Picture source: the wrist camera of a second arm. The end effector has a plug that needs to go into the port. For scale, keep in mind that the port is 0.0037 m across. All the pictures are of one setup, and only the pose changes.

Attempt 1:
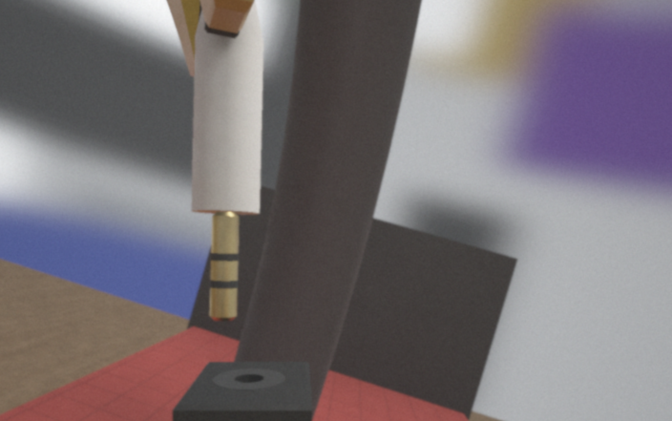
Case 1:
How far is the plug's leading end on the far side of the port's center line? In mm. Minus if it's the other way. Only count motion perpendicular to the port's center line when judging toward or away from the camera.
4
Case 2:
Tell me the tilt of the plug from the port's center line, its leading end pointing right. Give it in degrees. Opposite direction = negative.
-1
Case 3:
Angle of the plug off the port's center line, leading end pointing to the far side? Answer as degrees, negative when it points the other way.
0
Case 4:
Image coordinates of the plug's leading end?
x=223, y=319
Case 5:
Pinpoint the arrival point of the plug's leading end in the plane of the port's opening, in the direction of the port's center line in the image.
x=223, y=371
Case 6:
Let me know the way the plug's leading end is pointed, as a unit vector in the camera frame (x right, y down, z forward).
[-0.03, 1.00, 0.01]

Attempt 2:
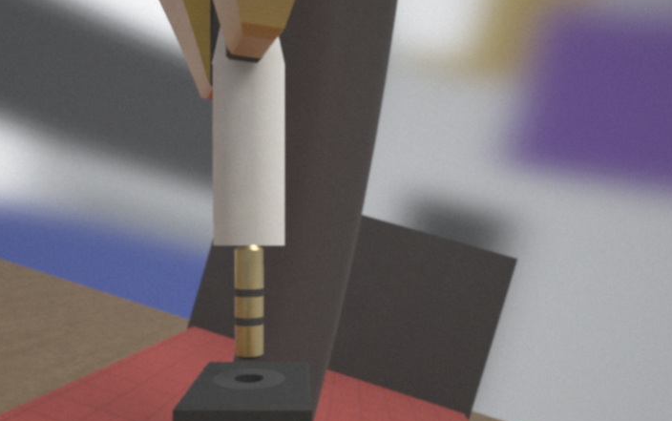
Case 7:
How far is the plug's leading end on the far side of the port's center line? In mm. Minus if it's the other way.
0
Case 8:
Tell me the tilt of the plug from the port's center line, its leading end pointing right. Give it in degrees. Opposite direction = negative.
0
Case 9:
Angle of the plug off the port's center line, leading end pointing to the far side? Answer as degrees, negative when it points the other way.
0
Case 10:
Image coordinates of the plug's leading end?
x=249, y=357
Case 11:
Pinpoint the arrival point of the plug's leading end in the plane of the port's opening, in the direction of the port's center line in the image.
x=249, y=378
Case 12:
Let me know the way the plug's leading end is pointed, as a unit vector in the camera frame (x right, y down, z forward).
[0.00, 1.00, 0.02]

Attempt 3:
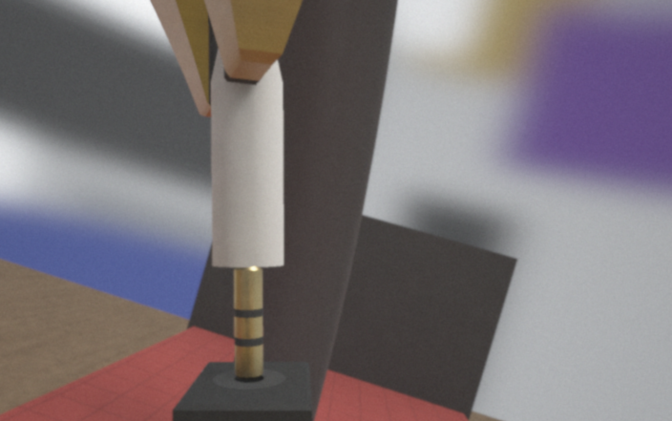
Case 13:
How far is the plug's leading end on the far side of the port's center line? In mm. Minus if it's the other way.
0
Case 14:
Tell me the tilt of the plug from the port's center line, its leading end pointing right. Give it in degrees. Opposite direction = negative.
0
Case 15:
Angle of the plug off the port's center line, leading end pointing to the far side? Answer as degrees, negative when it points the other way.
0
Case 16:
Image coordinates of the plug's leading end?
x=248, y=377
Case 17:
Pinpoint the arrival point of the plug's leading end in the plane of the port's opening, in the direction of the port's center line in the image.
x=248, y=378
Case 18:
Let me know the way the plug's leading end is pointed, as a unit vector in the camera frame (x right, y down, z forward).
[0.00, 1.00, 0.02]
